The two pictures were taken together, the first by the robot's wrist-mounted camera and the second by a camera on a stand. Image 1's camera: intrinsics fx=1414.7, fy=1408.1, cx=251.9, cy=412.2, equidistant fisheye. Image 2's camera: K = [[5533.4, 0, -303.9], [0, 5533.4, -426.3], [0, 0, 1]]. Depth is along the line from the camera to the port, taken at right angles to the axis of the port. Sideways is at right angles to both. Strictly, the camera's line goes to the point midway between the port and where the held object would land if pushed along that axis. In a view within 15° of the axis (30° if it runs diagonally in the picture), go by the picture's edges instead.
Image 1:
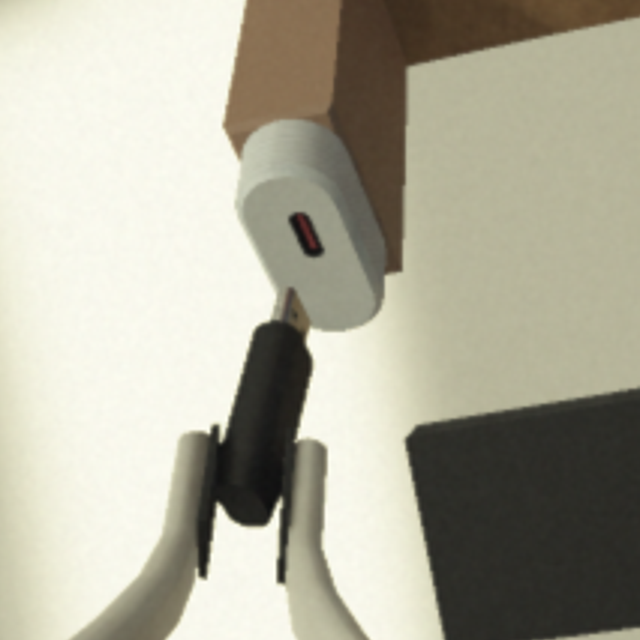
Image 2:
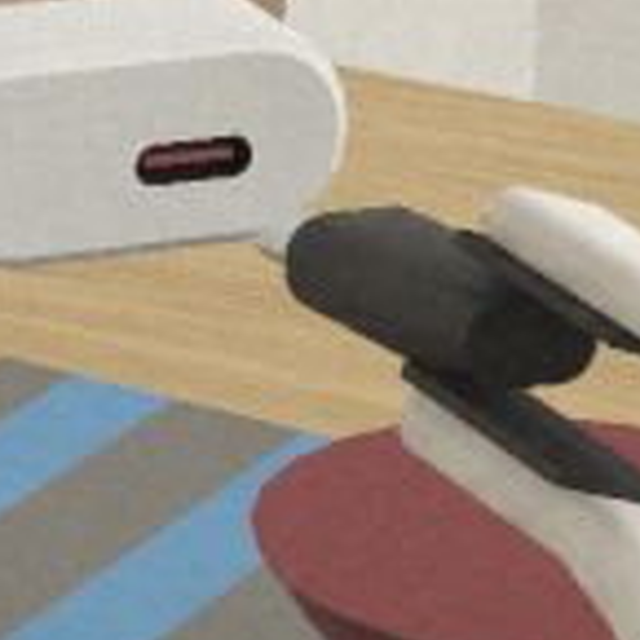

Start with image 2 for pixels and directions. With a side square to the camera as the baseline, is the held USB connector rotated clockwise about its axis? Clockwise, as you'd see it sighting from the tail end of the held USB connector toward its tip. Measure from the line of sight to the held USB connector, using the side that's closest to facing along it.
No
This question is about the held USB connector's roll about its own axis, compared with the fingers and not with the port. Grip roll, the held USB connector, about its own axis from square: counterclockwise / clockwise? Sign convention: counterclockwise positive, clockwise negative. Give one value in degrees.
21
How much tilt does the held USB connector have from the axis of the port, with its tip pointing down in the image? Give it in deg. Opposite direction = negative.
5
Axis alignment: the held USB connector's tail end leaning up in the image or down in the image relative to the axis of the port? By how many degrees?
5° up
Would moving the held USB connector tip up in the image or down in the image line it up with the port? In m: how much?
0.0009 m down
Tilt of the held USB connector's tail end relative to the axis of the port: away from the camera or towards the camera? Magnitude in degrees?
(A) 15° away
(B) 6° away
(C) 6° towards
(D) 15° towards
C
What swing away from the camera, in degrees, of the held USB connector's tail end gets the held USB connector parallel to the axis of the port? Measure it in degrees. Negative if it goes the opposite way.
6
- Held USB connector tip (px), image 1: (295, 305)
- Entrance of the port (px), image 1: (306, 235)
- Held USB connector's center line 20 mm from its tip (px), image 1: (263, 427)
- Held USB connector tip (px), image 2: (311, 233)
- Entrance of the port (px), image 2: (193, 160)
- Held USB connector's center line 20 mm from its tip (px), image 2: (445, 300)
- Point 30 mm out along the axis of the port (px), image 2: (393, 313)
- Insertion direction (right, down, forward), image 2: [-0.34, -0.23, 0.91]
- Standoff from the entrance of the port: 0.0153 m
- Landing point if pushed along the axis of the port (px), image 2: (212, 158)
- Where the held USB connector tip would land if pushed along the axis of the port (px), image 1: (303, 228)
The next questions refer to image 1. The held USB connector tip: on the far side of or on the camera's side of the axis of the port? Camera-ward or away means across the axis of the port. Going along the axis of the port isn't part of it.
Camera's side
